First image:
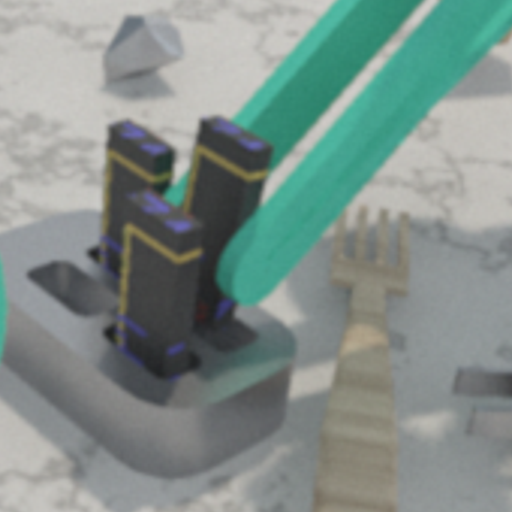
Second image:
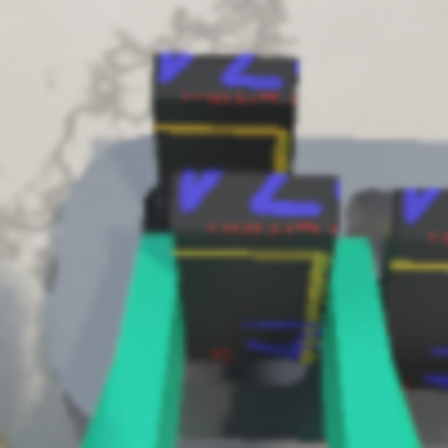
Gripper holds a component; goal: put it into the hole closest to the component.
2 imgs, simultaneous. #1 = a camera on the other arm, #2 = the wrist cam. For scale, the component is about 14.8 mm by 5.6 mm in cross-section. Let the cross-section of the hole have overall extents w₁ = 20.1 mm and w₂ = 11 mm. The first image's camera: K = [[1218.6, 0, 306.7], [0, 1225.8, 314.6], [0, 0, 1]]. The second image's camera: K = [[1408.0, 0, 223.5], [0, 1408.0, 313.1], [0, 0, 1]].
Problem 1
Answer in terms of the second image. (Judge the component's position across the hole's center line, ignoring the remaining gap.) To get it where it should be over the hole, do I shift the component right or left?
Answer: left
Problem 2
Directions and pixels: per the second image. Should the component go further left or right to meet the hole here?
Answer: left
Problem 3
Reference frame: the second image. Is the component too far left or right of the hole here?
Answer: right
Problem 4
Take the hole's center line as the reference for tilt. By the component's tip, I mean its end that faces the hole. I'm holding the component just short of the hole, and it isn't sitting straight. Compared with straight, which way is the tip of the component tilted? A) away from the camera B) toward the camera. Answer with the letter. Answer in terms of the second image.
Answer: A
